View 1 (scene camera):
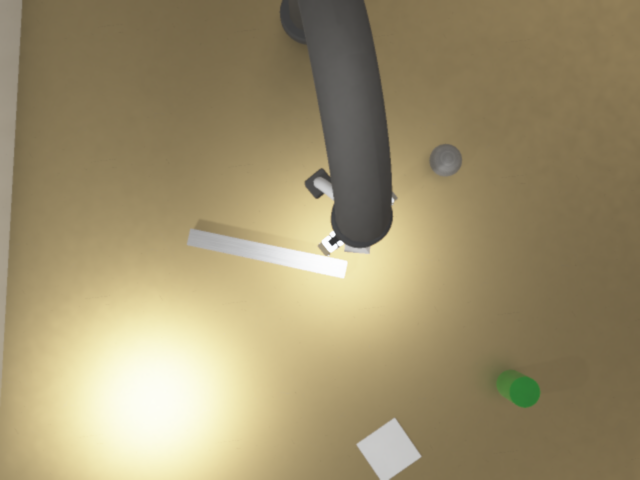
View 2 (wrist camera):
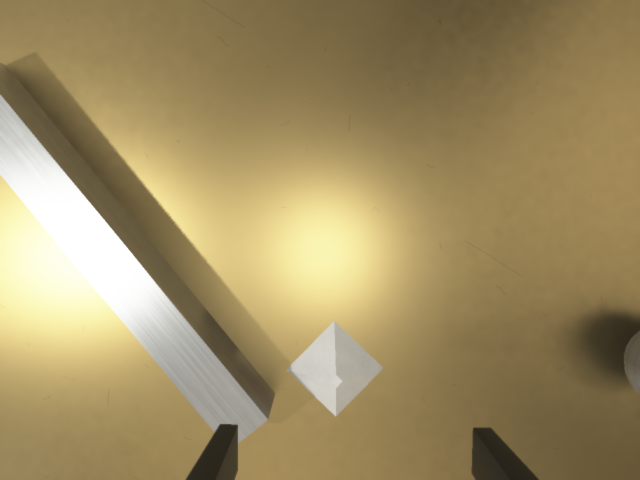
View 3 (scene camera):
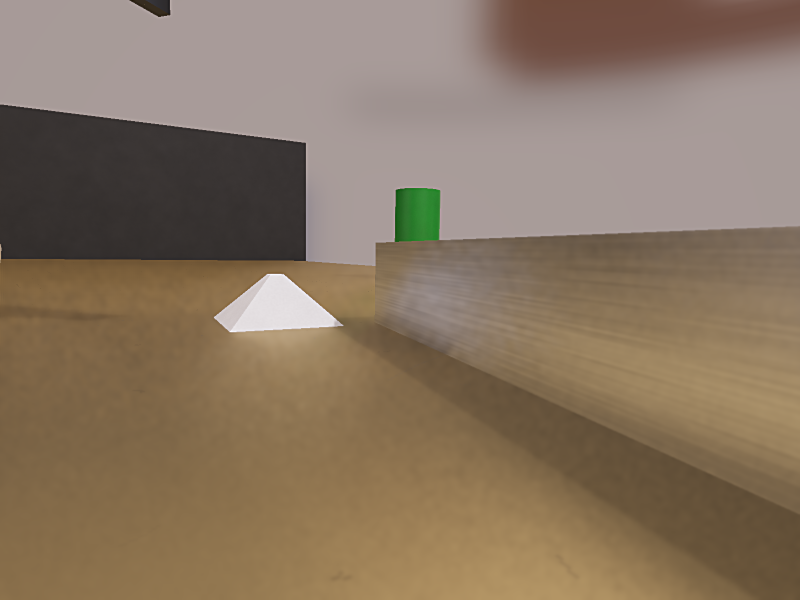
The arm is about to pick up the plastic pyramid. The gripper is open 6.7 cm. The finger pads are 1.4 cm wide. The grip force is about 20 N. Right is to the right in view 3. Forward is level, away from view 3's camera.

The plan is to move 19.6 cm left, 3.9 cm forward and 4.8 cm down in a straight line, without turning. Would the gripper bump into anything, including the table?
No
